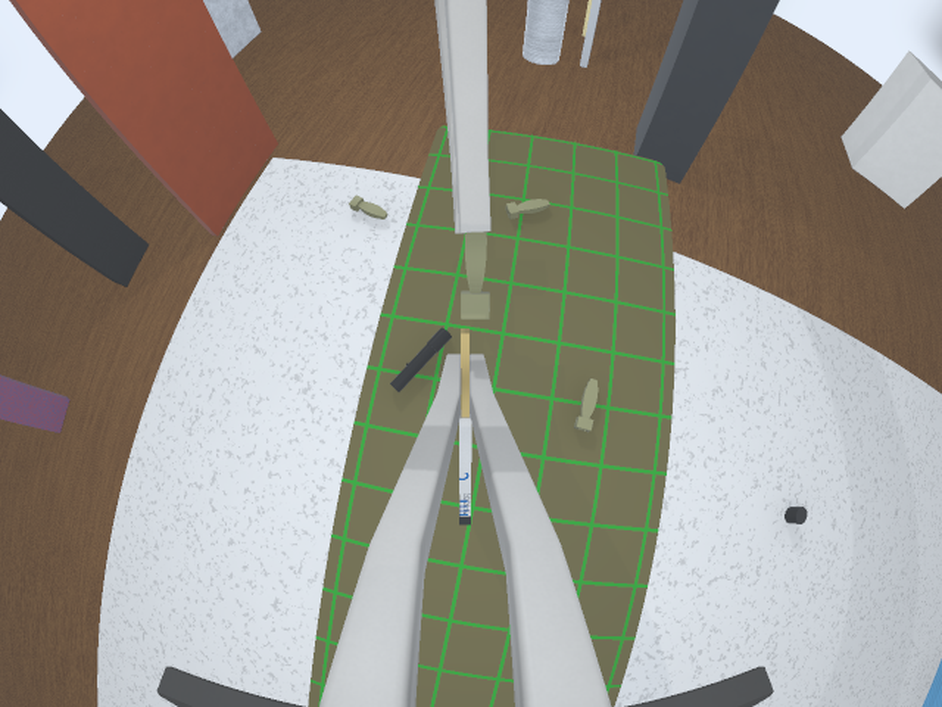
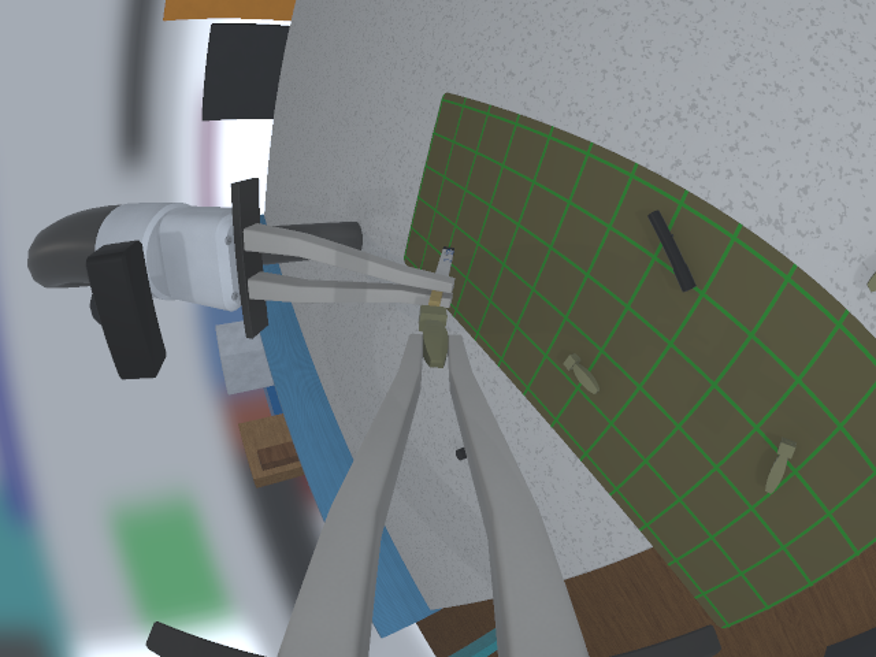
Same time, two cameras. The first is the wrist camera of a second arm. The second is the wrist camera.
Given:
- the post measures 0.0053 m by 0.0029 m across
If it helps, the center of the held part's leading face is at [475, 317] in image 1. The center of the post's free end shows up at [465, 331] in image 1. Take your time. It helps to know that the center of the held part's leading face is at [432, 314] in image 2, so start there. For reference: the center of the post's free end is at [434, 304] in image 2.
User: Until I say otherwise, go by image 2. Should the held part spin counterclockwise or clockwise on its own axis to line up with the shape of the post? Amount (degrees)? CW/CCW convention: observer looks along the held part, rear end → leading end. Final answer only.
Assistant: 2 deg counterclockwise
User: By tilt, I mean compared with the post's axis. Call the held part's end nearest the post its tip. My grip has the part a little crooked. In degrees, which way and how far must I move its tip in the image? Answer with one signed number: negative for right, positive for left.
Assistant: -9°
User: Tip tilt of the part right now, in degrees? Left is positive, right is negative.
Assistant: +9°
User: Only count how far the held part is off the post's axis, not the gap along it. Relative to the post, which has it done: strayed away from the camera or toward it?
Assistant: away
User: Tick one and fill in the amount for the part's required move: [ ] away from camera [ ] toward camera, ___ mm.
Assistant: Toward camera, 3.2 mm
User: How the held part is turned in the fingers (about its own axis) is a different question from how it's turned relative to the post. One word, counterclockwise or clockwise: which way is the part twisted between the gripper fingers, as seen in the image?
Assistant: clockwise
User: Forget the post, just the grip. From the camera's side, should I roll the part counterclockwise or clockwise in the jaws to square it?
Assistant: counterclockwise
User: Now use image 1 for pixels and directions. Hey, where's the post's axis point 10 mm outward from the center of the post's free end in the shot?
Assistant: [465, 302]
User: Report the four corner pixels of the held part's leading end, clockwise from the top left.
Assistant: [461, 314], [488, 315], [489, 319], [460, 319]
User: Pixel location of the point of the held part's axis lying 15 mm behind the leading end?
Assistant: [475, 271]
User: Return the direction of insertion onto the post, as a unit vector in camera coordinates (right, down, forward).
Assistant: [0.00, 0.92, 0.40]
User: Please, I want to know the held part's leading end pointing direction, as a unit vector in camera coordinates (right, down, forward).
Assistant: [-0.01, 0.97, 0.24]
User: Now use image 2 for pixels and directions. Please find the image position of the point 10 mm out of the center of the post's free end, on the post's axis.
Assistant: [431, 313]
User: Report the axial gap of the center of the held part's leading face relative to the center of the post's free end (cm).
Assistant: 0.48
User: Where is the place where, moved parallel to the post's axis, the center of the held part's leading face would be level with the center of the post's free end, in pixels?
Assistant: [433, 310]
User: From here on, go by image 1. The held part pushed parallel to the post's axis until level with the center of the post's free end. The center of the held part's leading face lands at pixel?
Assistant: [474, 331]
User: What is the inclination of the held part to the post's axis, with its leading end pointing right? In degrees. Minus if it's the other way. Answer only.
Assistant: 0
